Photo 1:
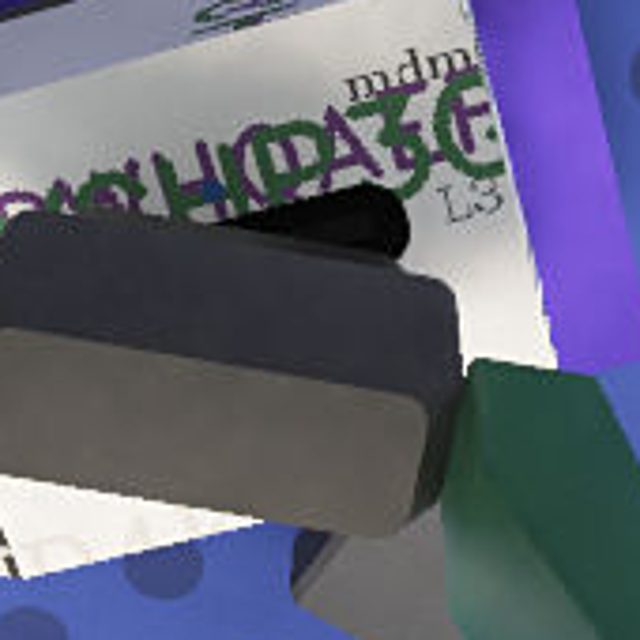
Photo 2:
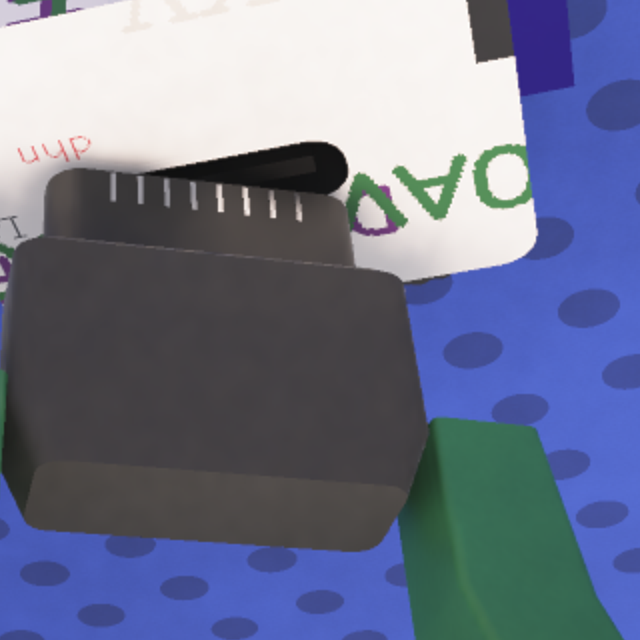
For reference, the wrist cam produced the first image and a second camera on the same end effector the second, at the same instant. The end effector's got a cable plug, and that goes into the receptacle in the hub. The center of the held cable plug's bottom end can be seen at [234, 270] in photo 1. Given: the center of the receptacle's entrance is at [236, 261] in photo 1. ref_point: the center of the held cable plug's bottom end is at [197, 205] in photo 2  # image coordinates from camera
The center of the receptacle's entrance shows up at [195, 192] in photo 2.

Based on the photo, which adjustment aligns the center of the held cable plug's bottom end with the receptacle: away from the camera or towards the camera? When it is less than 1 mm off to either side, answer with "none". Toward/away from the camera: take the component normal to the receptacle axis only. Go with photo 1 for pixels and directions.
none
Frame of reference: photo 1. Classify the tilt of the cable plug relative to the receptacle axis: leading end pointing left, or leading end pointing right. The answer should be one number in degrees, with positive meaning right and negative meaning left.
1
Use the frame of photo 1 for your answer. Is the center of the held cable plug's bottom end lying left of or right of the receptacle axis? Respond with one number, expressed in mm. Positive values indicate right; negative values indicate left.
0
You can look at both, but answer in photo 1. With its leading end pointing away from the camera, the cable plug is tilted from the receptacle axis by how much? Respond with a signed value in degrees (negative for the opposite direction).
2
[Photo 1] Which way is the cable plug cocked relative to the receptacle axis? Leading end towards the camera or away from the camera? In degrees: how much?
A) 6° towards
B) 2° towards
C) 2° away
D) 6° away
C
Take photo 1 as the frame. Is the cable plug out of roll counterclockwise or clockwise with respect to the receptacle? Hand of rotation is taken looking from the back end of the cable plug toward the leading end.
Clockwise
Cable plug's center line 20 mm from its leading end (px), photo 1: [213, 361]
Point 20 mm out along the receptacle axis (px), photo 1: [220, 359]
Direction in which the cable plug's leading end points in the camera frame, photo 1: [0.06, -0.41, 0.91]
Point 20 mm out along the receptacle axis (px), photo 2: [202, 353]
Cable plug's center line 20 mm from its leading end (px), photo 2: [207, 374]
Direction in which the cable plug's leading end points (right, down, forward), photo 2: [-0.03, -0.73, 0.68]
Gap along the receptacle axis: 2 mm
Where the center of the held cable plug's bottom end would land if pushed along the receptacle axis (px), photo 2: [196, 191]
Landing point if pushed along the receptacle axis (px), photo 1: [235, 262]
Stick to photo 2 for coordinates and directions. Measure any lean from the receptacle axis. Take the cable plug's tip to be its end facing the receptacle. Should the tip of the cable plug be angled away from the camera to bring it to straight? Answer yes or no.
yes
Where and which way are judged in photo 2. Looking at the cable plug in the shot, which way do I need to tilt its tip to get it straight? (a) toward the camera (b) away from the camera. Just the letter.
b
